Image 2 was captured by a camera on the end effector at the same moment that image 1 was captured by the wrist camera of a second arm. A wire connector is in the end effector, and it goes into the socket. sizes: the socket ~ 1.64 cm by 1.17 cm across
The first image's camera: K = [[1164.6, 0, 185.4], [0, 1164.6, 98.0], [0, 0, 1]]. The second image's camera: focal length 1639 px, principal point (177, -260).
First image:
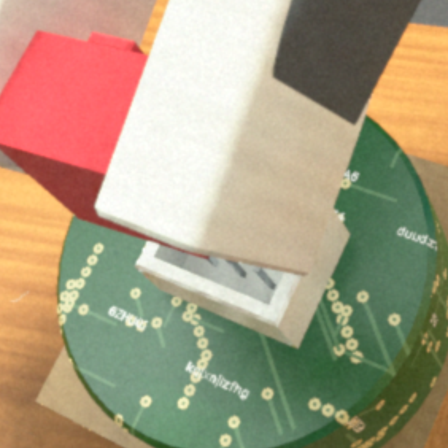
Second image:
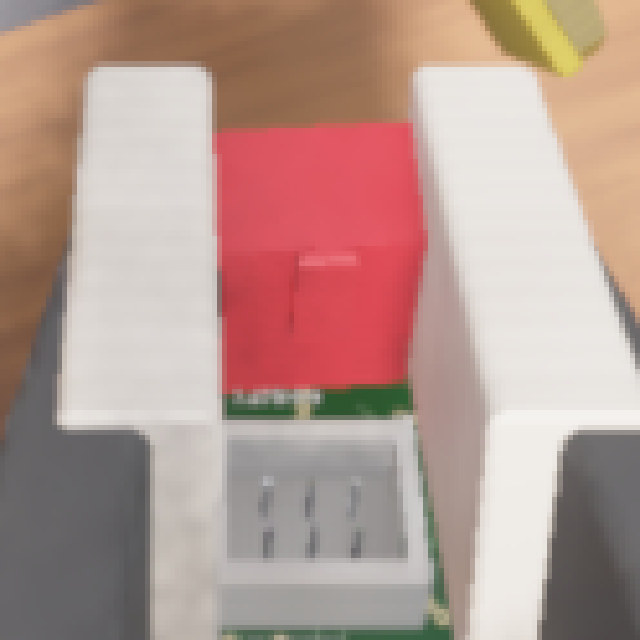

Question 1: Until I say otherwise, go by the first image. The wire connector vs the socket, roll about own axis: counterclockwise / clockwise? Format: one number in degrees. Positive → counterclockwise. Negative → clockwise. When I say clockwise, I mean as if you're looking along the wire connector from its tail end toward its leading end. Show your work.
Across its leading end, its midline runs from (142, 239) to (184, 144)
Matched to the socket, that would run from (139, 238) to (187, 145)
So it's rolled about 4° counterclockwise
Answer: 4
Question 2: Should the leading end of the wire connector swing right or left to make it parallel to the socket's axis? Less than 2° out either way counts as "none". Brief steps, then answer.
Leading end at (163, 191)
20 mm back along its center line: (82, 103)
If it were straight, that would be at (82, 103)
The difference has a component of 0.0 px right
At about 10.52 px/mm, that's 0.0 / 10.52 = 0.0 mm
Its tail end leans asin(0.0 / 20) = 0° that way
Answer: none
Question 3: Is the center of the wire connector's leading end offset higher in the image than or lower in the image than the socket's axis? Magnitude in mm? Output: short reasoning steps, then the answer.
Leading end at (163, 191), socket at (230, 236)
Gap along the axis ≈ 22.6 mm
Pushed straight in, it lands at (232, 265)
Its miss has a component of 29.1 px down in the image
Scale that way ≈ 7.89 px/mm
Offset = 29.1 / 7.89 = 3.7 mm
Answer: 3.7 mm lower
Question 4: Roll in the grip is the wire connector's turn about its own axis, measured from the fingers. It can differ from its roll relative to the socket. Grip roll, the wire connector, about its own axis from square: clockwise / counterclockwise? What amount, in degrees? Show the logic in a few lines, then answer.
Across its leading end, its midline runs from (142, 239) to (184, 144)
Square in the fingers, that would run from (139, 238) to (187, 145)
So it's rolled about 4° counterclockwise
Answer: 4° counterclockwise
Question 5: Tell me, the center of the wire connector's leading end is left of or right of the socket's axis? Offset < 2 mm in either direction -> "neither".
neither
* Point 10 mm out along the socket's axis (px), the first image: (203, 205)
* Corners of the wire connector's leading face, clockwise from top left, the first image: (121, 128), (250, 162), (209, 261), (79, 219)
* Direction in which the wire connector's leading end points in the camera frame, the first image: [0.34, 0.45, 0.82]
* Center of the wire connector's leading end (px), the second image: (303, 330)
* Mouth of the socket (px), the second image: (313, 496)
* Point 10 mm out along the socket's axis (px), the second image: (319, 441)
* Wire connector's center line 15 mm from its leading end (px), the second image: (312, 227)
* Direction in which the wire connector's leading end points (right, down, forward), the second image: [0.00, 0.78, 0.62]
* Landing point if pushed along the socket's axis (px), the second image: (292, 463)
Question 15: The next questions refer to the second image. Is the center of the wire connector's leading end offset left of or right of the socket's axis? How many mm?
2.3 mm left
